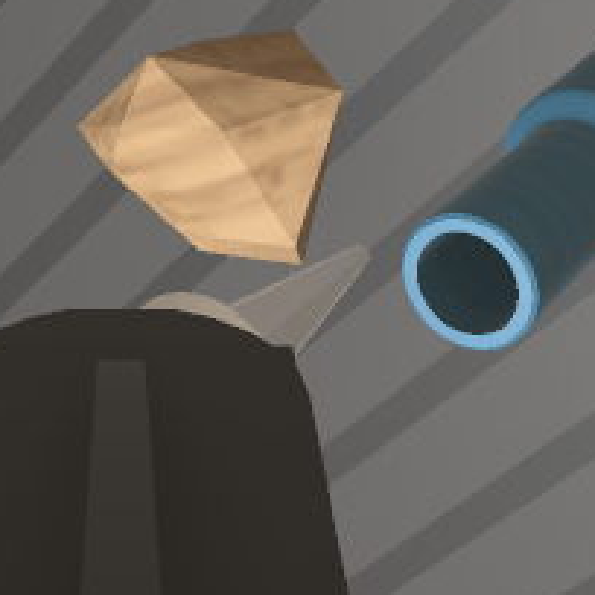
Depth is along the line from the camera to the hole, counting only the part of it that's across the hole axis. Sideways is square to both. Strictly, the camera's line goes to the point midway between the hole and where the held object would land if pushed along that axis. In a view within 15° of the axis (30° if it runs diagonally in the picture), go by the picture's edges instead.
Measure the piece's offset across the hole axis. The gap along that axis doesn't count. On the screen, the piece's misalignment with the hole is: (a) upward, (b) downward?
(a) upward
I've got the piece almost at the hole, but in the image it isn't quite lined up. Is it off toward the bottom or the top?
top
